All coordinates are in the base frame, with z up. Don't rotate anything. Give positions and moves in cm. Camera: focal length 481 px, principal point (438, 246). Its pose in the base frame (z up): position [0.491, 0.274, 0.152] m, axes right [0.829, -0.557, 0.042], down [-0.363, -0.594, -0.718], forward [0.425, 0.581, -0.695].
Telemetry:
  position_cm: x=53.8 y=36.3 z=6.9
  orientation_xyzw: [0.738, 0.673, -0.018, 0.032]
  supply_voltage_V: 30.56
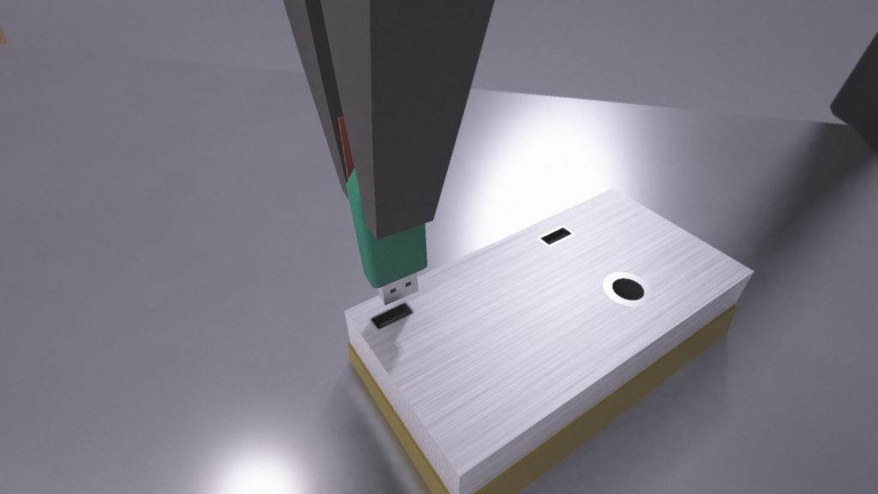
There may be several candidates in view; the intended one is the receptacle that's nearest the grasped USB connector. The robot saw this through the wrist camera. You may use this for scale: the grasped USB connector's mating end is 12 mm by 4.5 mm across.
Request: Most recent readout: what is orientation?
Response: [0.738, 0.673, -0.018, 0.032]
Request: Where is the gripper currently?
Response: x=53.8 y=36.3 z=6.9
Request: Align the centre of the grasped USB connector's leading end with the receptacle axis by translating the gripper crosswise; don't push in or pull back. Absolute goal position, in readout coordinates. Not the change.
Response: x=53.3 y=35.9 z=6.9
